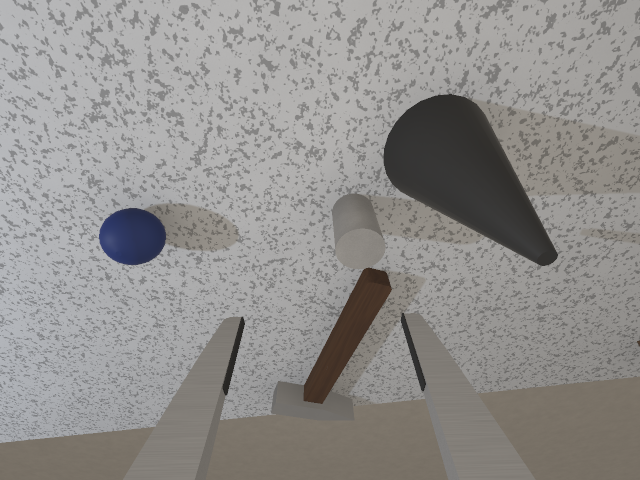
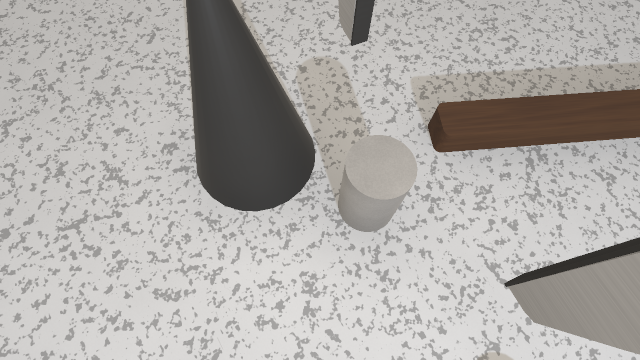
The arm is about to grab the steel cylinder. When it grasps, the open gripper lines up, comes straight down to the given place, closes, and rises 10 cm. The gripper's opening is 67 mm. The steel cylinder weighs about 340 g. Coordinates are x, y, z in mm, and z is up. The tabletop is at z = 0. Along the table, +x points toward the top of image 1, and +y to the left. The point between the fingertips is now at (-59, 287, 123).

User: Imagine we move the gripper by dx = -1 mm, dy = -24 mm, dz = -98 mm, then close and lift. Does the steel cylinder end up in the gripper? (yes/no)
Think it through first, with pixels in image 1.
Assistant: Open fingertips: (306, 212) and (402, 209)
Their height above the table: 25 mm
Way in: clear.
The fingers overlap it by 26 mm from their tips.
They meet a corner or a slope.
That's too steep for friction to hold.
Answer: no

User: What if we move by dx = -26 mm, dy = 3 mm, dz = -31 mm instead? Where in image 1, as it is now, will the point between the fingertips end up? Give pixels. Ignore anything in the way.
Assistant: (316, 307)

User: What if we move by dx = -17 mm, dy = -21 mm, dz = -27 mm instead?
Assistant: (361, 299)

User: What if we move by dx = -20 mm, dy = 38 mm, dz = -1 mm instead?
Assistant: (241, 347)

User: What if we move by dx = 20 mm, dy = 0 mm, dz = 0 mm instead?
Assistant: (323, 282)

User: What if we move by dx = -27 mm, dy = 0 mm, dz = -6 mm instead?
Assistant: (322, 346)

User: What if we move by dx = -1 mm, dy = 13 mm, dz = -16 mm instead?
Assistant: (293, 294)

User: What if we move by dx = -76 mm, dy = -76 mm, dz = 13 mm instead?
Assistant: (464, 432)
